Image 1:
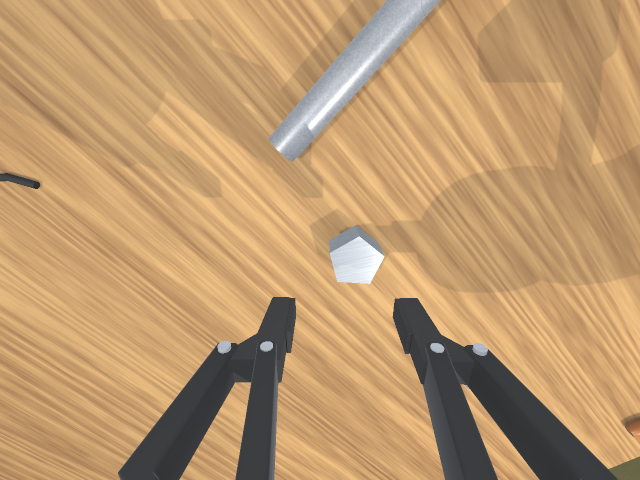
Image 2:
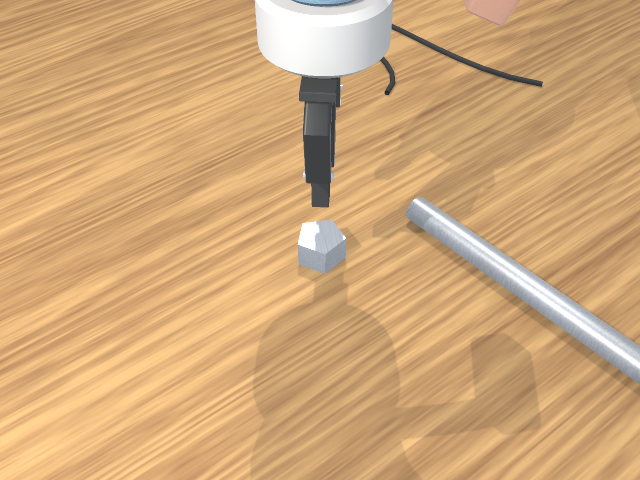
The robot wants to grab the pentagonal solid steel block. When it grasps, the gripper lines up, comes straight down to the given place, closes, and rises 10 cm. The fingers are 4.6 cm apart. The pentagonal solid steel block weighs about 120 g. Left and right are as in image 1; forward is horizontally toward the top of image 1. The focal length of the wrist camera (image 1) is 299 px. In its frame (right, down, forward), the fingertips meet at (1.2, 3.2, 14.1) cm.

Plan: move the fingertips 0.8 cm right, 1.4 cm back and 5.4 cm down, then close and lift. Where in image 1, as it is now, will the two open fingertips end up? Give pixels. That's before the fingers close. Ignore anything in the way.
(315, 276) and (385, 276)

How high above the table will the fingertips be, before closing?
1.6 cm

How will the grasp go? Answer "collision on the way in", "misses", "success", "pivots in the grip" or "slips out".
success

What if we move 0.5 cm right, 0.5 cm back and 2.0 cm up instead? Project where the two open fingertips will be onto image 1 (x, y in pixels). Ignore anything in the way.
(303, 345) and (414, 346)

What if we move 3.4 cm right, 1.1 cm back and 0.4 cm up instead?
(366, 332) and (464, 333)

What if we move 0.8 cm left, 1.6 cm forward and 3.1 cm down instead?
(285, 248) and (369, 248)

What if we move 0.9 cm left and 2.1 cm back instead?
(279, 342) and (371, 343)
